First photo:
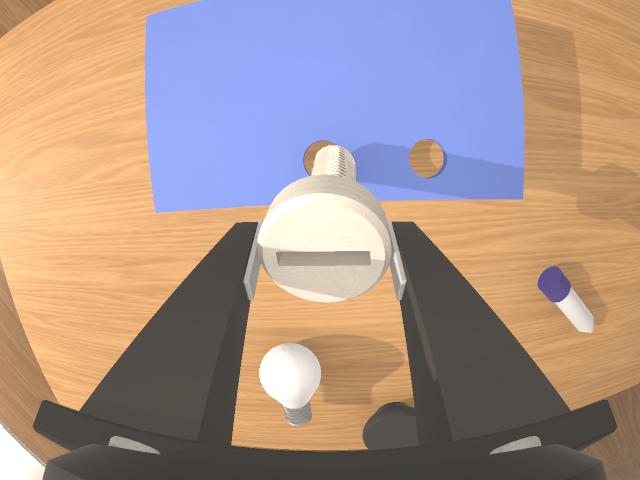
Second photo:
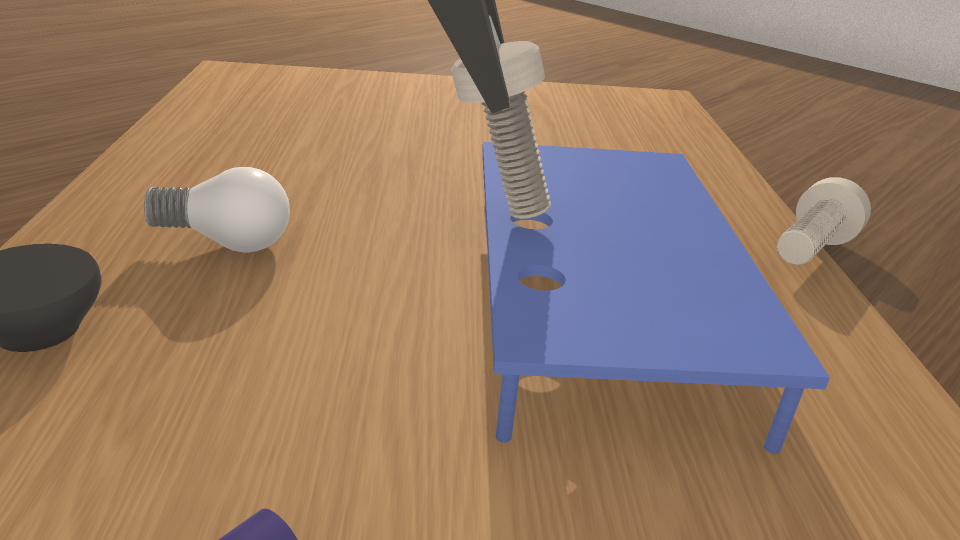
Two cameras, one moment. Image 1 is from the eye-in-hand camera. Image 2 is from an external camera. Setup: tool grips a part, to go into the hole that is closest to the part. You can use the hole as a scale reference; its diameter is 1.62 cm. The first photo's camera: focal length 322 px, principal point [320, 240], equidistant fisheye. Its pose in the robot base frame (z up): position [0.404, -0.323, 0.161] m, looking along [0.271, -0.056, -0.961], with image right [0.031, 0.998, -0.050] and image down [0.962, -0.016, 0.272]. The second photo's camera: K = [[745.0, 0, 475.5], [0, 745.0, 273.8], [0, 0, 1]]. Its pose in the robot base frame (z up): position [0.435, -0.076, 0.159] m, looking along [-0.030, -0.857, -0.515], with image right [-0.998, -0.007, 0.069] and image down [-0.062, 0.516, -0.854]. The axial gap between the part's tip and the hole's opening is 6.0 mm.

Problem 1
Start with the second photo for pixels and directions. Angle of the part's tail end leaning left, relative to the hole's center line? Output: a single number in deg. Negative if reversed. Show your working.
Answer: Tip at [530, 209]
30 mm back along its center line: [512, 133]
If it were straight, that would be at [539, 132]
The difference has a component of 27.1 px left
At about 2.86 px/mm, that's 27.1 / 2.86 = 9.5 mm
Its tail end leans asin(9.5 / 30) = 18° that way, so its tip points right
So: 18
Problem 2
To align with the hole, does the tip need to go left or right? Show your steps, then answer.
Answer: Tip at [530, 209], hole at [531, 219]
Gap along the axis ≈ 6.0 mm
Pushed straight in, it lands at [528, 224]
Its miss has a component of 2.1 px left
Scale that way ≈ 2.66 px/mm
Offset = 2.1 / 2.66 = 0.8 mm
So: Right
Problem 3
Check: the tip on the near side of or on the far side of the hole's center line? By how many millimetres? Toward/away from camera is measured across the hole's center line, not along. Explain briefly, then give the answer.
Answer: Tip at [530, 209], hole at [531, 219]
Gap along the axis ≈ 6.0 mm
Pushed straight in, it lands at [528, 224]
Its miss has a component of 5.2 px to the near side
Scale that way ≈ 1.19 px/mm
Offset = 5.2 / 1.19 = 4.4 mm
So: Near side, 4.4 mm
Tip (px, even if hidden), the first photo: [334, 164]
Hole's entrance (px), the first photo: [323, 160]
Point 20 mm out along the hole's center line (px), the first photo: [321, 162]
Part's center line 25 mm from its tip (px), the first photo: [330, 192]
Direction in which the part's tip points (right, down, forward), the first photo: [0.08, -0.56, 0.82]
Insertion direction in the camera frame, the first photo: [0.05, -0.27, 0.96]
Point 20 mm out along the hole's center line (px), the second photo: [537, 170]
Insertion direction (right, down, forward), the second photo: [-0.07, 0.85, 0.52]
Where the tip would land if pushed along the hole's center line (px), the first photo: [334, 163]
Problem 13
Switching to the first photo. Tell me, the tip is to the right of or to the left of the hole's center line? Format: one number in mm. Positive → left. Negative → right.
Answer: -4.3
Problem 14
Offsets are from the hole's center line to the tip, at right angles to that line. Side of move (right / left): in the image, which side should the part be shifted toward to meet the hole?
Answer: Left
